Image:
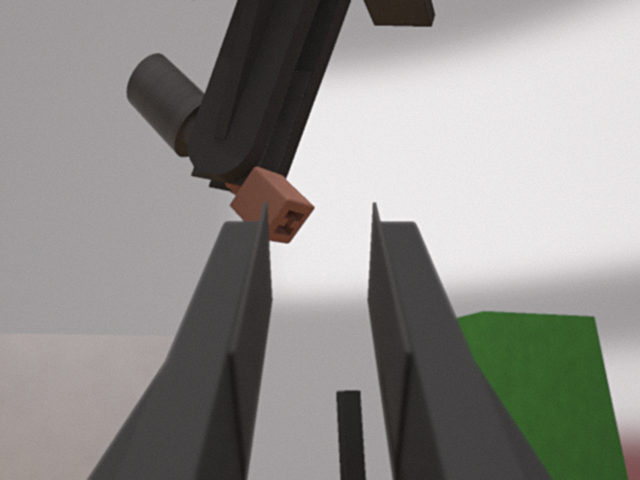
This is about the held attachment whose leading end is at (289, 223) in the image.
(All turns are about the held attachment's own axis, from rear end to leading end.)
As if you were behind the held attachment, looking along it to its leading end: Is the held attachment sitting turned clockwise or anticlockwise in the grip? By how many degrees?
13° clockwise
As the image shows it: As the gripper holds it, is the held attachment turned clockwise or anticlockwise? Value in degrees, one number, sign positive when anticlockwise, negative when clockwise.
13
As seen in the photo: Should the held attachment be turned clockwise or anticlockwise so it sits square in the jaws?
clockwise
